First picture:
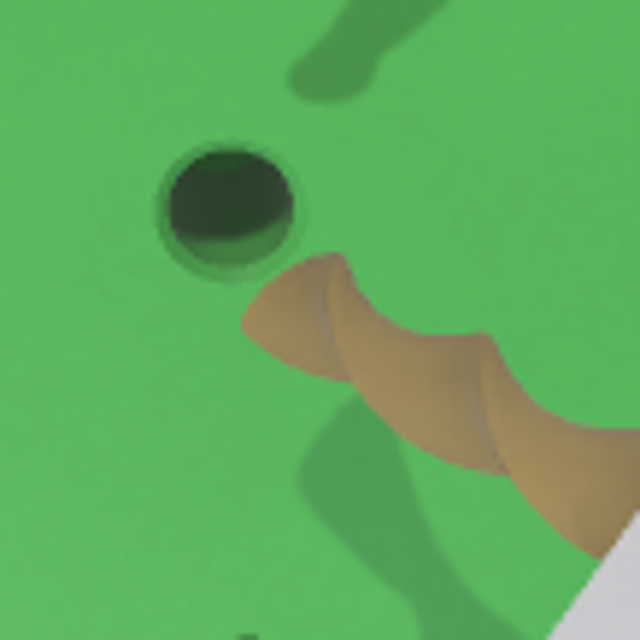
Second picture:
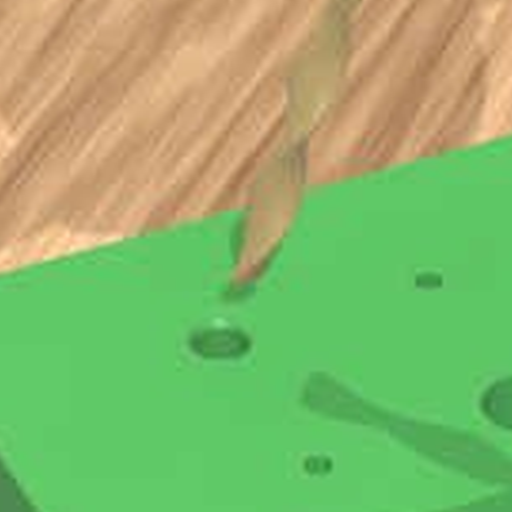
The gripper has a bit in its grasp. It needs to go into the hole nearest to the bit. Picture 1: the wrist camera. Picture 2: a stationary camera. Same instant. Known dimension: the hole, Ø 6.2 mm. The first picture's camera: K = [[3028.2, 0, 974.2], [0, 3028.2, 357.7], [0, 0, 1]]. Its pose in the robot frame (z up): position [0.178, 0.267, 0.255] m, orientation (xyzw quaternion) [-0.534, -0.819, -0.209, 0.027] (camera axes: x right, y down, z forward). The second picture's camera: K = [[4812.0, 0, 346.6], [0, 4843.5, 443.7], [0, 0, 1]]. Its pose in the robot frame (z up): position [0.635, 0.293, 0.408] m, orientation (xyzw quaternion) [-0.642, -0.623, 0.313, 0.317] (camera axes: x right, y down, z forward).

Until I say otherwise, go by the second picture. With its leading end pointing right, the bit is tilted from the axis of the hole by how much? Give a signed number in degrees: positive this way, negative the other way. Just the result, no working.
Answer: -19
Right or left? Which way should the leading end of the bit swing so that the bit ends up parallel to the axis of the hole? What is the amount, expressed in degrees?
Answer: right, 19°
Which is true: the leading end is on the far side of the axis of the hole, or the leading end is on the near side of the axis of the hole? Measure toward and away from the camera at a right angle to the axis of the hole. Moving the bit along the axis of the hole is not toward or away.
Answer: near side
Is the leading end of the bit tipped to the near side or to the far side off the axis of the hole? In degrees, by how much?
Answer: near side, 9°
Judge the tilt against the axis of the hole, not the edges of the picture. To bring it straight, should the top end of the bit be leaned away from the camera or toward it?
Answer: Lean it 9 degrees toward the camera.
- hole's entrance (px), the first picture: x=231, y=212
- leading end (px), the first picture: x=291, y=295
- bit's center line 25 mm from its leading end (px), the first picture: x=547, y=445
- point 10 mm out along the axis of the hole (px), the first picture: x=241, y=268
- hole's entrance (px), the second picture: x=221, y=339
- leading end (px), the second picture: x=246, y=275
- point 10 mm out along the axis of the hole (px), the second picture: x=219, y=262
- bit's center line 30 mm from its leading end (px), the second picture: x=334, y=25
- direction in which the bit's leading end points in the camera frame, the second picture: [-0.31, 0.84, 0.43]
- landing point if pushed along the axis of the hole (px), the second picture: x=248, y=342
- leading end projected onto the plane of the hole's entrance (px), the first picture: x=280, y=244
